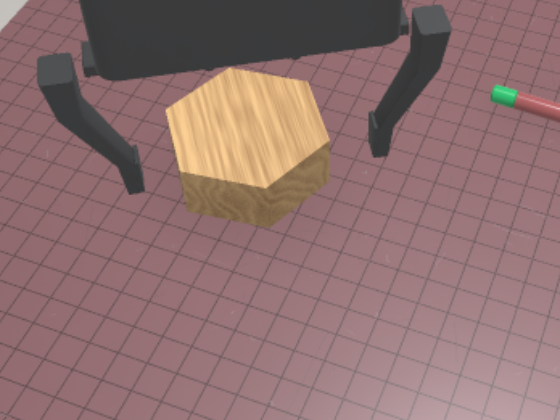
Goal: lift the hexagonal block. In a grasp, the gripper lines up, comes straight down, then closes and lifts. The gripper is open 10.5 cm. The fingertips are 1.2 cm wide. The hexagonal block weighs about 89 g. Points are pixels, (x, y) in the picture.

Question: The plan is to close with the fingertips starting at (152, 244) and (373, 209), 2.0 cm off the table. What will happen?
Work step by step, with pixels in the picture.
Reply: Way in: clear.
Between the pads: nothing. They close 0.9 cm to the side of it.
Answer: The fingers miss it, and close on air.
